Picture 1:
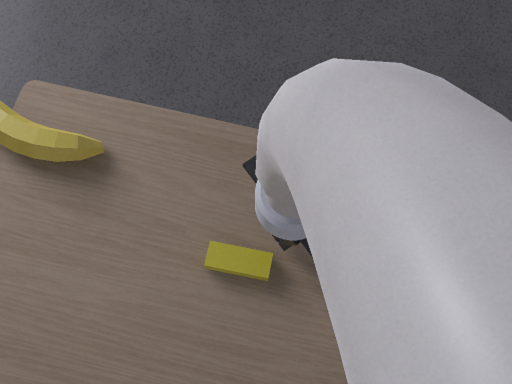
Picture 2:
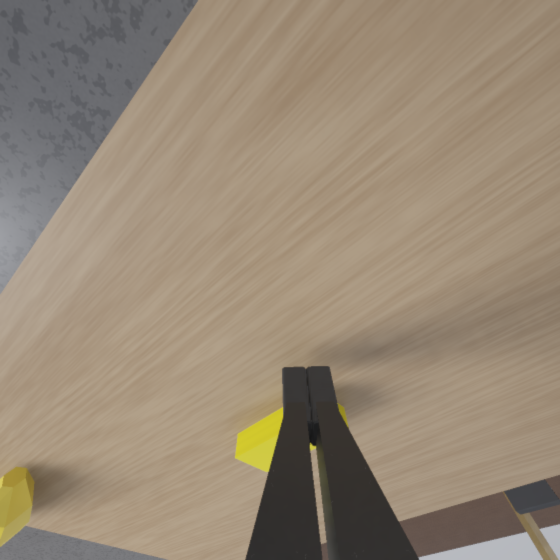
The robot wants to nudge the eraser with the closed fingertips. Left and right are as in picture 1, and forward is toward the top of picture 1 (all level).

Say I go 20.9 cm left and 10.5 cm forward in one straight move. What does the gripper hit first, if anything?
The banana
